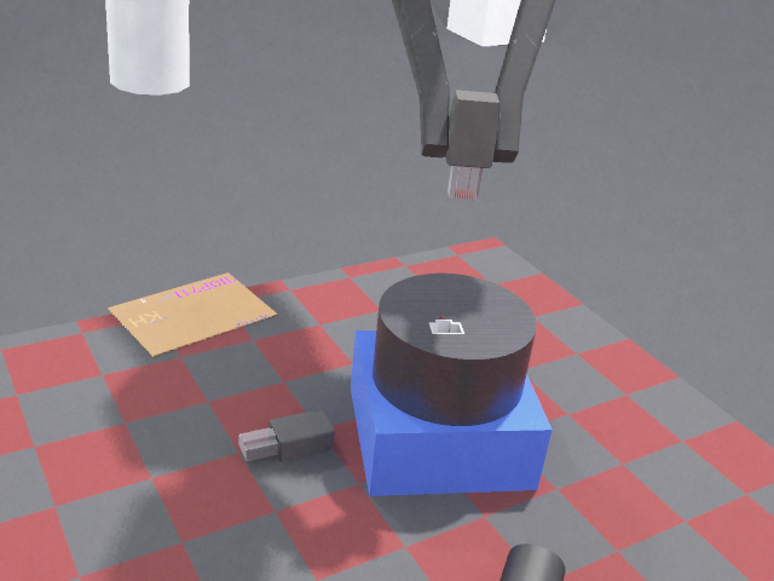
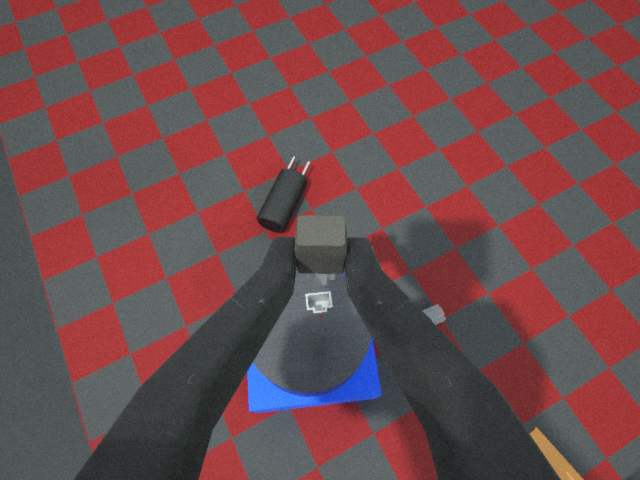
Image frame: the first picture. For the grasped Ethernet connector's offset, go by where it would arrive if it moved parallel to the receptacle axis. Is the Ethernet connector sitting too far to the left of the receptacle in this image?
Yes

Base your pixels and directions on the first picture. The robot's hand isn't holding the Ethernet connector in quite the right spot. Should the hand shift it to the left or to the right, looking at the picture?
It should shift it to the right.

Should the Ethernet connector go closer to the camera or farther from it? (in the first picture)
Closer

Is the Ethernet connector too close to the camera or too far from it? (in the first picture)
Too far

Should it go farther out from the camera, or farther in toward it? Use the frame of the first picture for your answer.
Farther in toward the camera, 4.6 mm.

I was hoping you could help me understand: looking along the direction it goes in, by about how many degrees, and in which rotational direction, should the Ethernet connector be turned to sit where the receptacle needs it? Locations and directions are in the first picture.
7.0° counterclockwise

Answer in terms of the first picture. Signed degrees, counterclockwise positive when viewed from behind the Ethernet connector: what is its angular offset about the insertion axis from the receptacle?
-7.0
